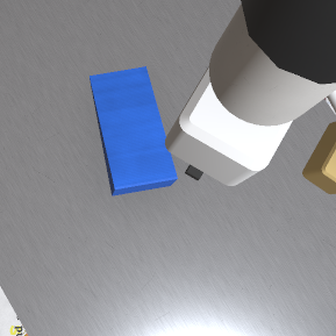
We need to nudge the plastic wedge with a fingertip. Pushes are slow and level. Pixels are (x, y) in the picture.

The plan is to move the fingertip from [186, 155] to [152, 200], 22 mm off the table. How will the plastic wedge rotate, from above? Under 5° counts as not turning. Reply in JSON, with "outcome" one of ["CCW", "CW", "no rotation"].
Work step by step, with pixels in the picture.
In the picture, it goes mostly down.
The center of mass is at [133, 144]. Projected to the push's height, it's at [135, 140].
The push's line passes right of the center of mass.
Pushing down, right of the center of mass, turns it clockwise.
Answer: {"outcome": "CW"}
